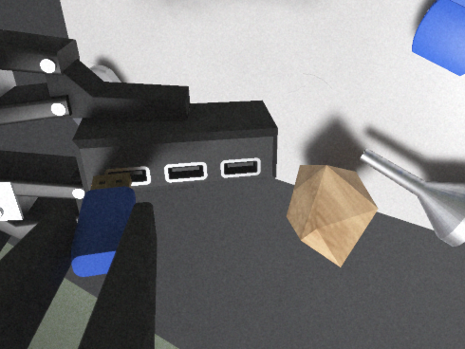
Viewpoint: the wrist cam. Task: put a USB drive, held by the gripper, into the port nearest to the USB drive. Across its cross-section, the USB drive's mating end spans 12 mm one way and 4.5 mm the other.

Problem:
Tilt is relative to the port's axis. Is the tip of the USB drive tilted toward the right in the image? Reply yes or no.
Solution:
no
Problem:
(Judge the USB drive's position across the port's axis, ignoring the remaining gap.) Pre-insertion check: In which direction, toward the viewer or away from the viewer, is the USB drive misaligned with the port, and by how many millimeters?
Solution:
Away from the viewer, 1.8 mm
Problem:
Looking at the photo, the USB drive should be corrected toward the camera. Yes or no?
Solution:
Yes
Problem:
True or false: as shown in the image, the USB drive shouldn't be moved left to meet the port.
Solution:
True
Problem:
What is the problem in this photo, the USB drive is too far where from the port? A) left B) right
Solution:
A
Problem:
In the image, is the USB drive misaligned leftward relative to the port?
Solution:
Yes
